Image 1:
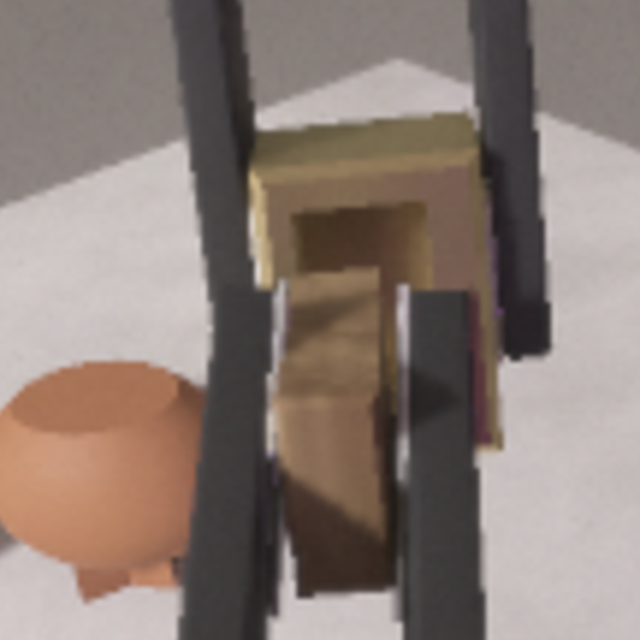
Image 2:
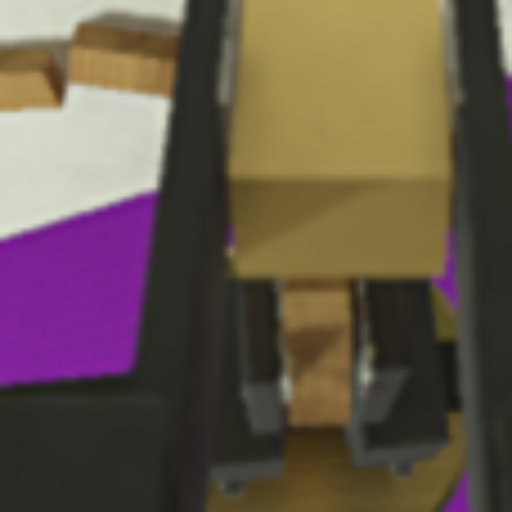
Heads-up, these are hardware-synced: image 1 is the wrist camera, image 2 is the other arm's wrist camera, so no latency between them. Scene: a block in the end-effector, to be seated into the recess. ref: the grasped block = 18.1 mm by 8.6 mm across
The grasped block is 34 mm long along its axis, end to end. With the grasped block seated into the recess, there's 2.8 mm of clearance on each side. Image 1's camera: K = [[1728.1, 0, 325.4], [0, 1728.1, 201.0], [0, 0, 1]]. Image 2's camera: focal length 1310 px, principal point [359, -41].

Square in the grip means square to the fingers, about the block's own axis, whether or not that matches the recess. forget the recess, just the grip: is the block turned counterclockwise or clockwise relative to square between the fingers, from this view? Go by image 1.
counterclockwise
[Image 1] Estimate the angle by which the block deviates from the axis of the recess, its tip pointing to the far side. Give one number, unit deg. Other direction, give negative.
0
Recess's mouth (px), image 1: [368, 312]
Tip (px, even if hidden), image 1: [344, 353]
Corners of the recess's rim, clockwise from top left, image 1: [290, 212], [425, 200], [444, 408], [314, 419]
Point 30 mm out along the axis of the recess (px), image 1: [366, 423]
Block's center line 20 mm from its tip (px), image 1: [339, 434]
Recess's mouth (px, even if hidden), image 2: [334, 175]
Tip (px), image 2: [317, 232]
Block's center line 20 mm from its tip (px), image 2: [320, 320]
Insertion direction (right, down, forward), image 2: [0.00, -0.77, -0.64]
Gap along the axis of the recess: 1.2 cm
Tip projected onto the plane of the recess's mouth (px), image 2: [315, 174]
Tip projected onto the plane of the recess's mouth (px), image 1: [346, 314]
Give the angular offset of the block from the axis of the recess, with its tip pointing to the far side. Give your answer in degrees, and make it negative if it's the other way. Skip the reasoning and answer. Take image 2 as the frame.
0
